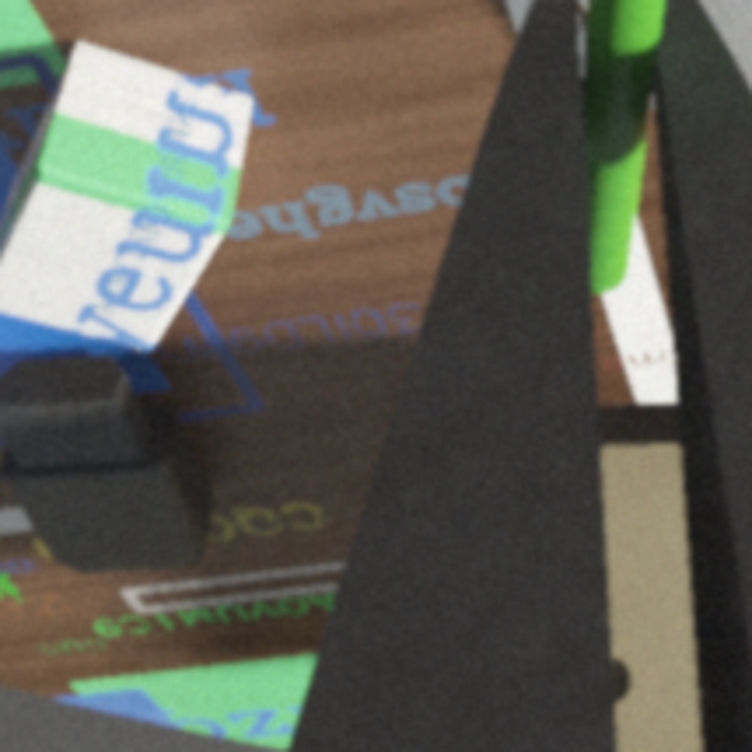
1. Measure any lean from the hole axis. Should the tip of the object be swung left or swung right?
It should be swung right.
